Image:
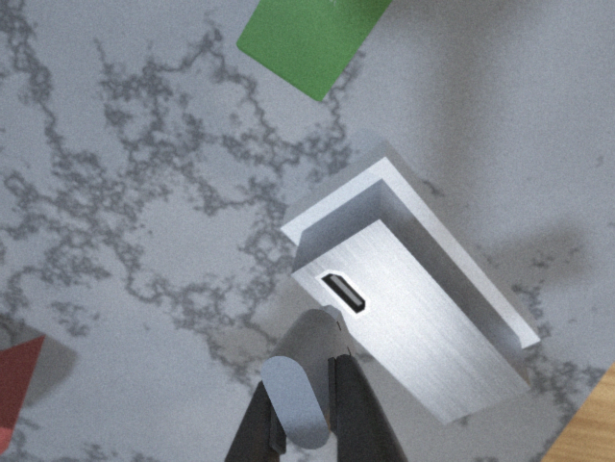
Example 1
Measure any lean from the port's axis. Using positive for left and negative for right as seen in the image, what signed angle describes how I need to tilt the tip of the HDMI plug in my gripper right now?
13°
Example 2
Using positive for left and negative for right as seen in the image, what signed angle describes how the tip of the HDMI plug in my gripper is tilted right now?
-13°
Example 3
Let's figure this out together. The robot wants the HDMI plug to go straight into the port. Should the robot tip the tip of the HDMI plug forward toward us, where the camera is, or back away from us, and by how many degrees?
Forward toward us, 14 degrees.
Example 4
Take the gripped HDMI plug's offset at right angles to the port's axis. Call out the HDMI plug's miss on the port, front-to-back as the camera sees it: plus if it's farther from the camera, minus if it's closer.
-3.2 mm
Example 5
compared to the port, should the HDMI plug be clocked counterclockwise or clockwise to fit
counterclockwise
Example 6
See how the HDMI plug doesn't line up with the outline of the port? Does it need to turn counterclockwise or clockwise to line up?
counterclockwise
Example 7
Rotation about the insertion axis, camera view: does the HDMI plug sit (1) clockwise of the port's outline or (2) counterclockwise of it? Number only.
1
